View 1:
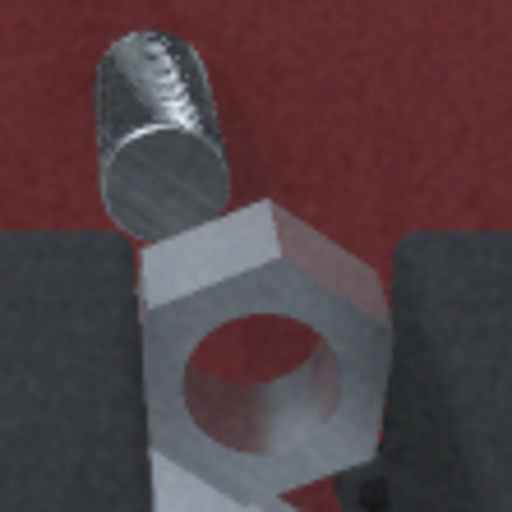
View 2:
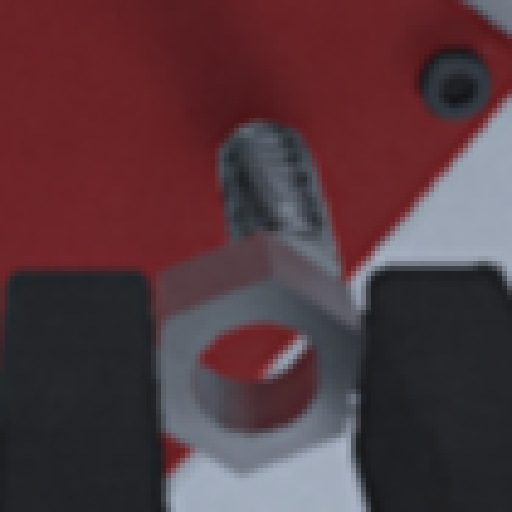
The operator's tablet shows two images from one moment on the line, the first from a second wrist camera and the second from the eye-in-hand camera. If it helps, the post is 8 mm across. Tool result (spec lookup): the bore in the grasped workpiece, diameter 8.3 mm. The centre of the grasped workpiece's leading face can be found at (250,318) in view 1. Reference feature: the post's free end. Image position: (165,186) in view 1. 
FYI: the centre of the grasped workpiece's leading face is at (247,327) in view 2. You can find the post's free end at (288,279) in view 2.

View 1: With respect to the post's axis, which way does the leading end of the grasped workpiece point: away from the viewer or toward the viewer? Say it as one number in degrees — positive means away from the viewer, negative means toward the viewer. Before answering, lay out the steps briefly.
If it were straight, the grasped workpiece would be seen about 26° from end-on
It's seen about 30° from end-on
Its back end leans 30 - 26 = 4° away from the viewer, so its leading end points toward the viewer
Answer: -4
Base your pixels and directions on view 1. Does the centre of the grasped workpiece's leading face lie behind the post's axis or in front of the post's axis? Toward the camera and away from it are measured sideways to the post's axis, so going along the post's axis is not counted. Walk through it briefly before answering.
View 1: leading end at (250,318), post at (165,186)
View 2: leading end at (247,327), post at (288,279)
Let g be the gap along the axis, d the offset away from view 1's camera, and s the offset to the right in view 1
s ≈ 3.4 mm
In view 1 it looks 7.7 mm out along the axis: 0.39 g + 0.92 d - 0.03 s = 7.7
In view 2 it looks 2.6 mm out along the axis: 0.53 g - 0.85 d - 0.03 s = 2.6
Solving: g = 11.1 mm, d = 3.8 mm
Answer: behind
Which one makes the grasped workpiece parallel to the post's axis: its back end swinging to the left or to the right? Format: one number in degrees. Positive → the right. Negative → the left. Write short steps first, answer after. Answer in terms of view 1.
Leading end at (250,318)
10 mm back along its center line: (268,418)
If it were straight, that would be at (269,407)
The difference has a component of 2.6 px to the left
At about 19.96 px/mm, that's 2.6 / 19.96 = 0.1 mm
Its back end leans asin(0.1 / 10) = 1° that way, so its leading end points to the right
Answer: 1
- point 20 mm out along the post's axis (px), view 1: (188,339)
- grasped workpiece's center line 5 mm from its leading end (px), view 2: (254,365)
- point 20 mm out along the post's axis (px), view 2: (320,443)
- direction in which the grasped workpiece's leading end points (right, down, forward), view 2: [0.01, -0.29, 0.96]
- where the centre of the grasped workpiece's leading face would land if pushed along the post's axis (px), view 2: (235,242)
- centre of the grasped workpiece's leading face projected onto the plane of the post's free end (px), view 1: (232,235)
